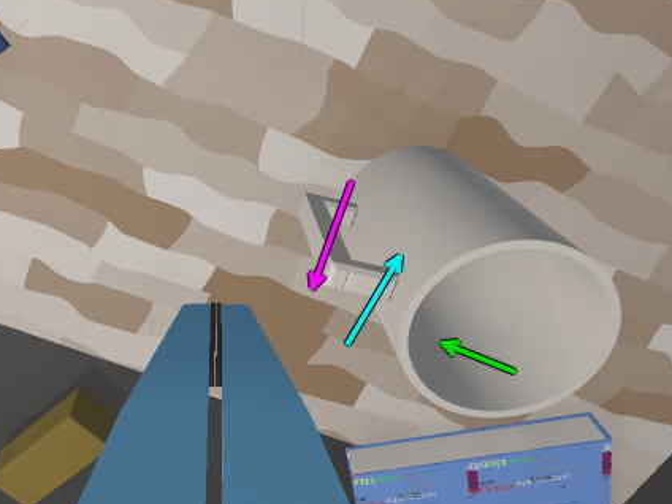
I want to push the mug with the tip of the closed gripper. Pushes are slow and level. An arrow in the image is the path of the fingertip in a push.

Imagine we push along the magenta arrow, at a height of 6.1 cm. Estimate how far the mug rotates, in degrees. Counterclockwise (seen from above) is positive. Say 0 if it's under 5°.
27
